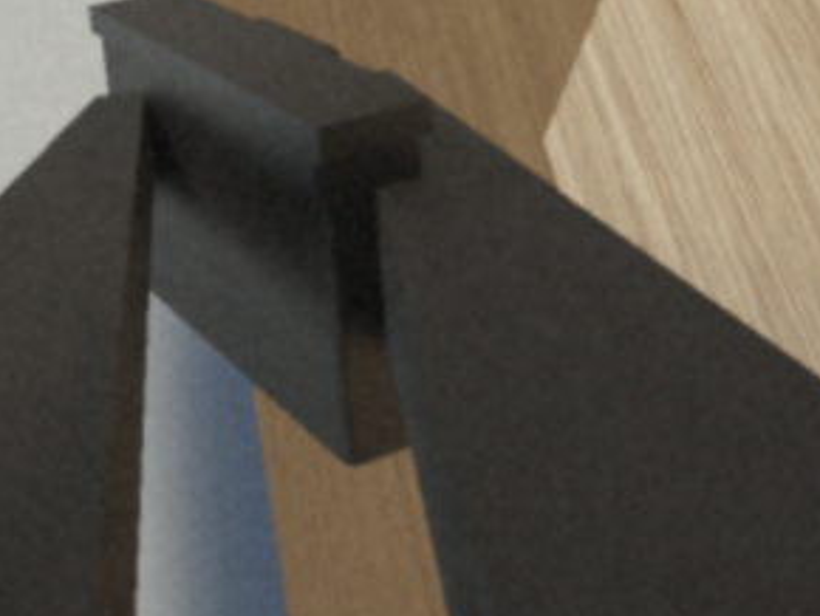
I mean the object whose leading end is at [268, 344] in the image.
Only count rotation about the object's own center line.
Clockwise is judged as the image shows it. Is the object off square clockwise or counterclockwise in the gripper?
counterclockwise
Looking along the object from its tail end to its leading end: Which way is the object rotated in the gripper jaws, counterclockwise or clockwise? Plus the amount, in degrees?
25.2° counterclockwise
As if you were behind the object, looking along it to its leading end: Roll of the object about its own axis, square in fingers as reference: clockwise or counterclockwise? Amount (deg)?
25.2° counterclockwise
